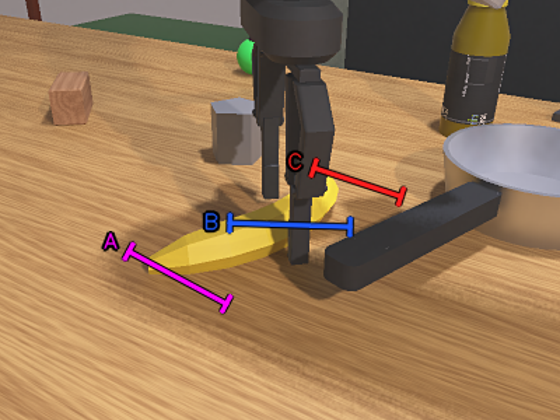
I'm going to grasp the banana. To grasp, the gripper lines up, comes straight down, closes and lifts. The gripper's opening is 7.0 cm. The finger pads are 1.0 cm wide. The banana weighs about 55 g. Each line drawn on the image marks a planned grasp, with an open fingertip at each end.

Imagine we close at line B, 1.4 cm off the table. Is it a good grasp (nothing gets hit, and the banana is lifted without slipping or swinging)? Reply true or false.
false
